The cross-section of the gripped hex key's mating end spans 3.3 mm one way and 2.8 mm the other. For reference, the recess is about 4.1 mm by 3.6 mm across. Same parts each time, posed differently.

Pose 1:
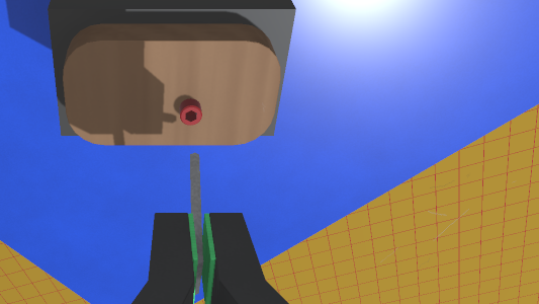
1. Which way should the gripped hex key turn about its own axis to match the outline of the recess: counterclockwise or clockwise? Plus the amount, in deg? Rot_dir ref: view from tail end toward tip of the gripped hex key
0.0 deg
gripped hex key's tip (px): (194, 155)
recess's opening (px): (191, 116)
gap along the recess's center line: 10.5 mm

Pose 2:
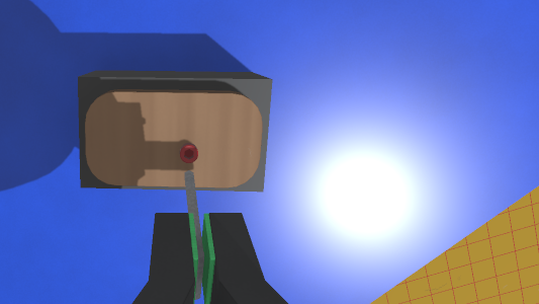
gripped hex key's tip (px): (188, 174)
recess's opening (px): (189, 154)
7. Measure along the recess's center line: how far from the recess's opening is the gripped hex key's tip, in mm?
Can't tell exactly when looking along the axis: probably 31 to 54 mm. A side view would help.

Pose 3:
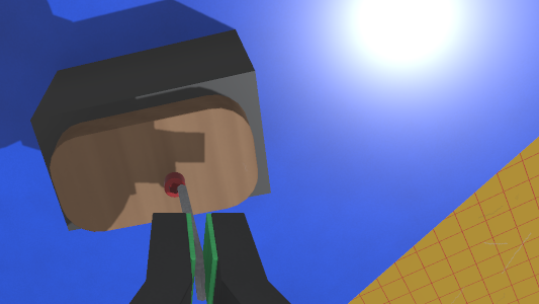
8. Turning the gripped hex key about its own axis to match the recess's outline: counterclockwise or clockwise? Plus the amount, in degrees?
counterclockwise, 4.8 deg
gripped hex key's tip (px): (181, 188)
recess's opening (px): (174, 188)
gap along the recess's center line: 0.8 mm

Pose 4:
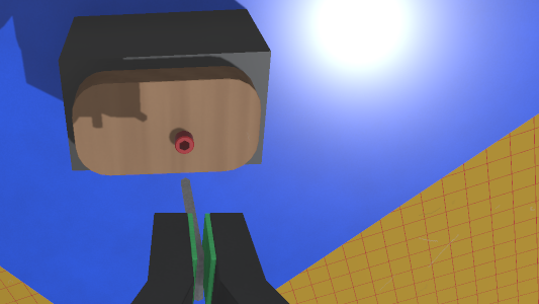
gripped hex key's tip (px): (185, 181)
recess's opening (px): (184, 145)
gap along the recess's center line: 26.5 mm

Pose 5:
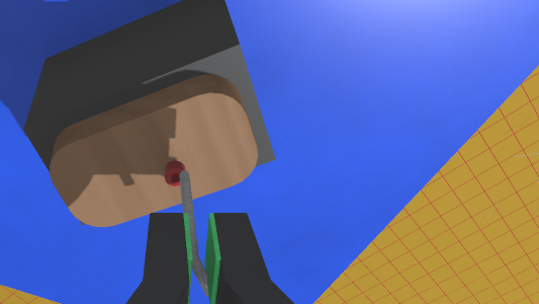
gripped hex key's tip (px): (184, 174)
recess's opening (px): (175, 178)
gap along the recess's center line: 1.8 mm

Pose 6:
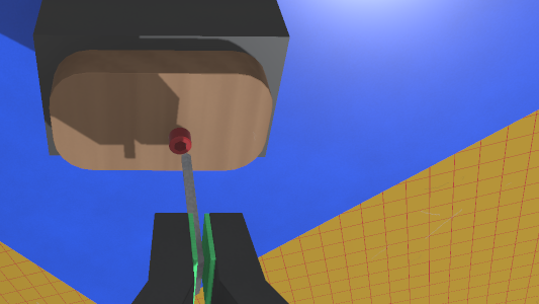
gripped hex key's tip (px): (185, 156)
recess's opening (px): (180, 146)
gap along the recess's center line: 1.6 mm

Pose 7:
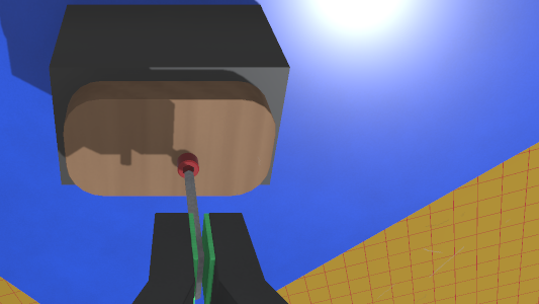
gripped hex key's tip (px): (188, 174)
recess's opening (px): (188, 170)
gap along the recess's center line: 2.4 mm

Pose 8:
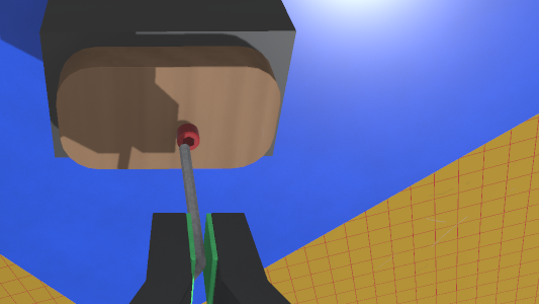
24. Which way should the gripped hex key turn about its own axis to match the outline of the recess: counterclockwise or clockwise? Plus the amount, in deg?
counterclockwise, 15.2 deg
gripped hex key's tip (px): (184, 146)
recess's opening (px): (188, 141)
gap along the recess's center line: 2.0 mm
